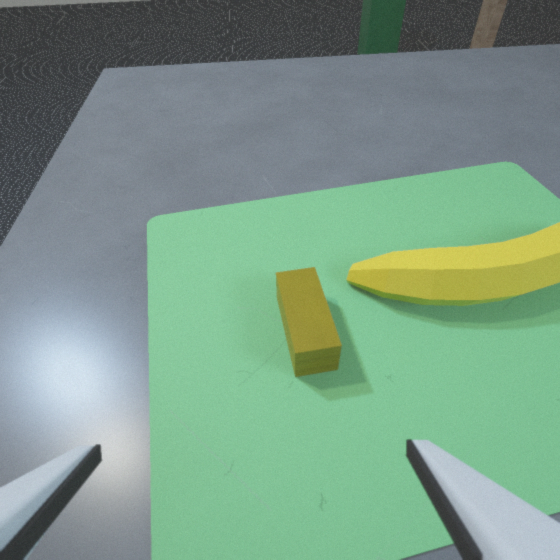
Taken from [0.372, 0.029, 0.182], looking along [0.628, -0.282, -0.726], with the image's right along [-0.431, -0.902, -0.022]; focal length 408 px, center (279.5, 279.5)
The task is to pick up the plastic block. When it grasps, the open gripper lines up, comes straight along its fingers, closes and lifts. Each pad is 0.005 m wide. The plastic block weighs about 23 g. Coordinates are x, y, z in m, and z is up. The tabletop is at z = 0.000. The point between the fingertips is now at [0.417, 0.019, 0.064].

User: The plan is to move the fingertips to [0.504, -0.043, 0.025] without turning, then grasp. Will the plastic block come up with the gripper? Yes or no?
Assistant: No
